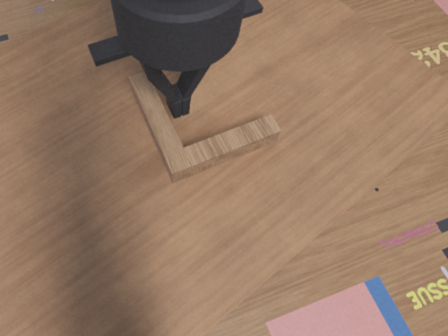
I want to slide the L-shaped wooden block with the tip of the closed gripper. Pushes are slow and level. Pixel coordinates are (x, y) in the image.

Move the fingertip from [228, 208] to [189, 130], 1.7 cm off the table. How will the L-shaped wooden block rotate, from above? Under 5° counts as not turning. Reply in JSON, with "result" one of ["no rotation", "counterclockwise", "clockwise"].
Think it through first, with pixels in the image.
In the image, it goes mostly up.
The center of mass is at [190, 133].
The push's line passes through the center of mass.
Pushing up, through the center of mass, slides it with almost no turn.
Answer: {"result": "no rotation"}
